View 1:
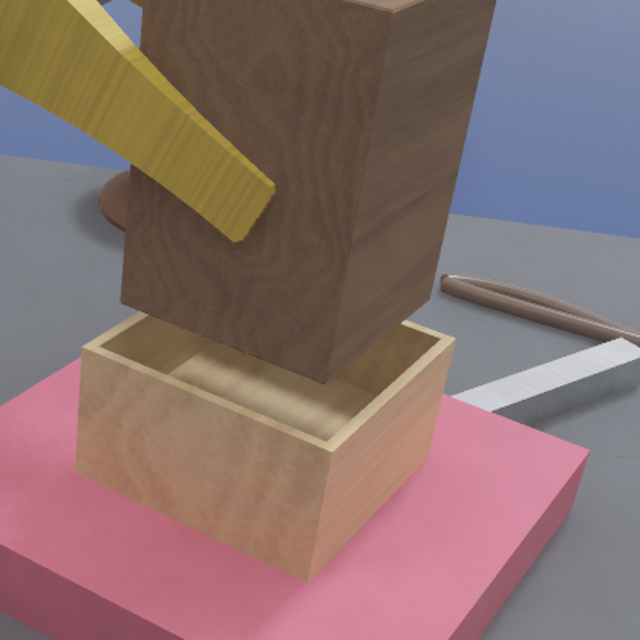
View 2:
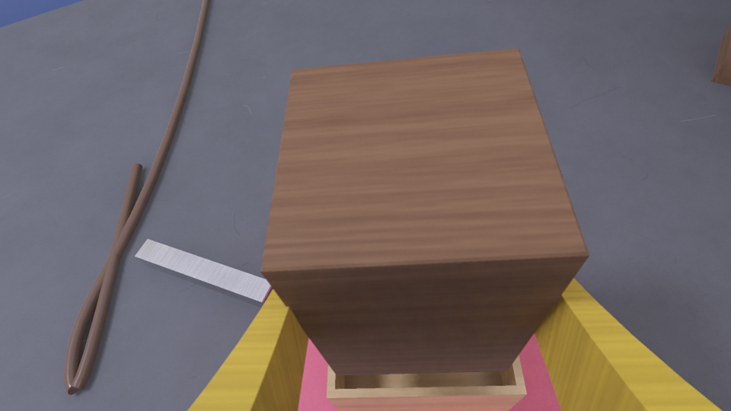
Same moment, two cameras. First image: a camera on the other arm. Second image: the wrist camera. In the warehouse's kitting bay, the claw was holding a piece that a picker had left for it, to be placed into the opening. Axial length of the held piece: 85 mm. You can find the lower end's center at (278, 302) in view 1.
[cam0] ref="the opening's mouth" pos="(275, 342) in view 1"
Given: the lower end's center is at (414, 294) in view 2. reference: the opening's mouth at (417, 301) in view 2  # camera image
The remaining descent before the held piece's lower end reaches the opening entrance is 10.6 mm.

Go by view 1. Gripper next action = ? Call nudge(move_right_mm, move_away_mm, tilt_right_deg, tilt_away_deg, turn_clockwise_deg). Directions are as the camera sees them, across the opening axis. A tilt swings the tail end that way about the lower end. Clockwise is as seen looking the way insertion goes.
nudge(0.5, -1.6, 0, 0, 0)

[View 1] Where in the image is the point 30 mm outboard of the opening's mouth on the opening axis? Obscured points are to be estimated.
(290, 235)

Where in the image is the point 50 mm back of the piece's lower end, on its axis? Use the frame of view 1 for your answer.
(308, 111)

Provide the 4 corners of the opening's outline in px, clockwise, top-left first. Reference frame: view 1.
(98, 346), (233, 262), (441, 338), (326, 442)

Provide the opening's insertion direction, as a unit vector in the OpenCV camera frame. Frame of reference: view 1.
[-0.09, 0.83, 0.55]

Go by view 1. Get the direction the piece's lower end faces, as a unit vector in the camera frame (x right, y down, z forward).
[-0.10, 0.83, 0.54]

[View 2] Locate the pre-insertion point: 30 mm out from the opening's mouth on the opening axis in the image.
(417, 268)

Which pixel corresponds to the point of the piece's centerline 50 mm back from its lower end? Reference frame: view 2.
(412, 225)

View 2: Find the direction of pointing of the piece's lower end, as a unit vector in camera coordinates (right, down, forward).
[0.11, 0.56, 0.82]

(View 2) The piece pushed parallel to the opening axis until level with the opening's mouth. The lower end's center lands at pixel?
(414, 304)

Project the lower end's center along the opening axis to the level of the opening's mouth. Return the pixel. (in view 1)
(273, 339)
